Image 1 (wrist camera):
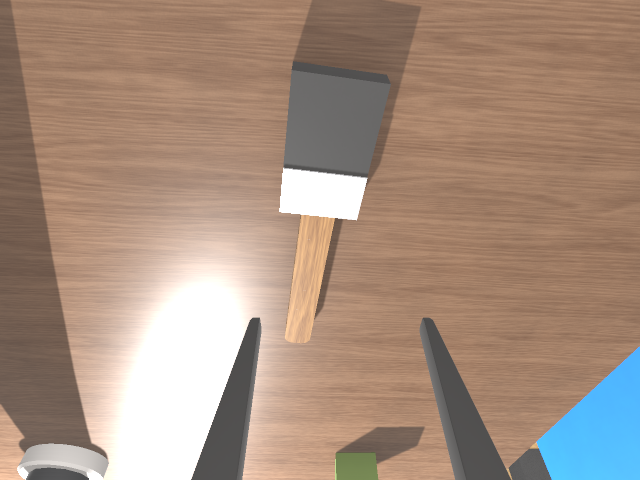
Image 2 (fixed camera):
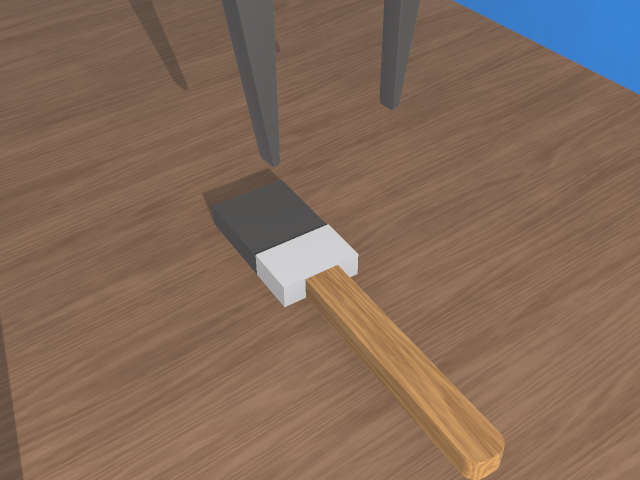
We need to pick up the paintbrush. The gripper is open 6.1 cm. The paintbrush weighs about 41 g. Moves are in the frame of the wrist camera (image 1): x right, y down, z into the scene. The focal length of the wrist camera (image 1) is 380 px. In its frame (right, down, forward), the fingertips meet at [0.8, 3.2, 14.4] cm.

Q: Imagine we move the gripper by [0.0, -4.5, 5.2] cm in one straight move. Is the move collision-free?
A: Yes

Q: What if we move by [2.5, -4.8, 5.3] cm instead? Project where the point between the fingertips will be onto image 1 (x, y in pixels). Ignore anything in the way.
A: [383, 208]

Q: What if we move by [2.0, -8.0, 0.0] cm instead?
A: [392, 112]

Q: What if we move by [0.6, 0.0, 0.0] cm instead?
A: [358, 323]

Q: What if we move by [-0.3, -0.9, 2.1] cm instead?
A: [331, 293]
